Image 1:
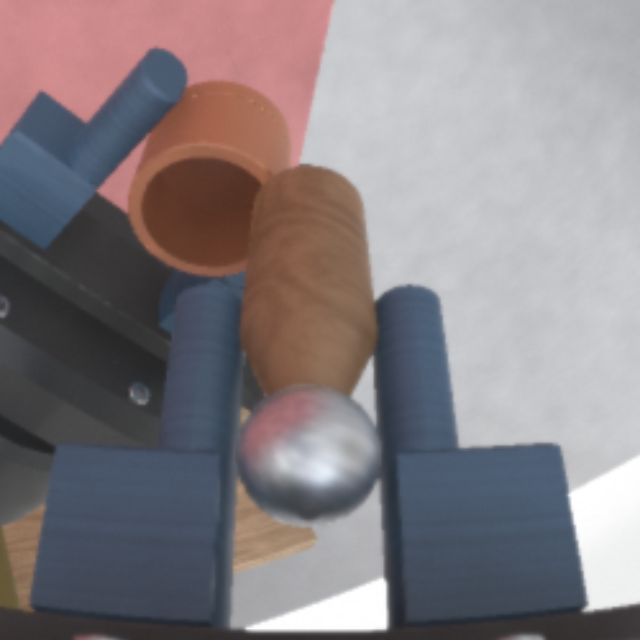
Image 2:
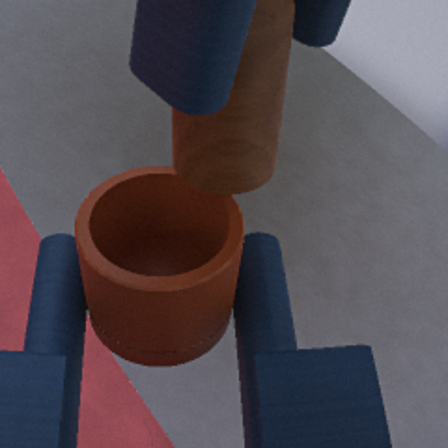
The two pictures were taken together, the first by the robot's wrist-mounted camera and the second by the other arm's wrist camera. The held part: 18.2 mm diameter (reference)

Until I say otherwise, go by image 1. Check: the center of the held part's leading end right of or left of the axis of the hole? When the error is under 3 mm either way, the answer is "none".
right
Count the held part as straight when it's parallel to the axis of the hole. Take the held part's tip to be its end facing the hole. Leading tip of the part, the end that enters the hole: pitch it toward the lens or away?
Toward the lens
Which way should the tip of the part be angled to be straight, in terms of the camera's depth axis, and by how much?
Toward the camera, 2°
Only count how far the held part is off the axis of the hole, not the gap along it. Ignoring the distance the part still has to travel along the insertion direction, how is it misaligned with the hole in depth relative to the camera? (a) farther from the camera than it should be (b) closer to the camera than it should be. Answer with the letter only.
b
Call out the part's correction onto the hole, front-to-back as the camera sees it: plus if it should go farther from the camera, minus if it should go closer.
+3.5 mm
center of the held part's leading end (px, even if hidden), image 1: (308, 212)
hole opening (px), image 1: (207, 214)
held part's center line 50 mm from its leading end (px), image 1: (308, 457)
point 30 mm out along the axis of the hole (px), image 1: (183, 341)
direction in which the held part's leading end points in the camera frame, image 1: [-0.01, -0.51, 0.86]
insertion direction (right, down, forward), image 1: [-0.01, -0.53, 0.85]
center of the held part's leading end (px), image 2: (224, 161)
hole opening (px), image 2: (159, 220)
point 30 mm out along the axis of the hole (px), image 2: (158, 53)
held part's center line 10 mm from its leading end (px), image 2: (227, 114)
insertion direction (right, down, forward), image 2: [0.01, 0.77, 0.63]
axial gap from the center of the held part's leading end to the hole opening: 1.4 mm
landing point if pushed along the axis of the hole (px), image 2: (223, 167)
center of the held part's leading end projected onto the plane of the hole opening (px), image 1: (308, 207)
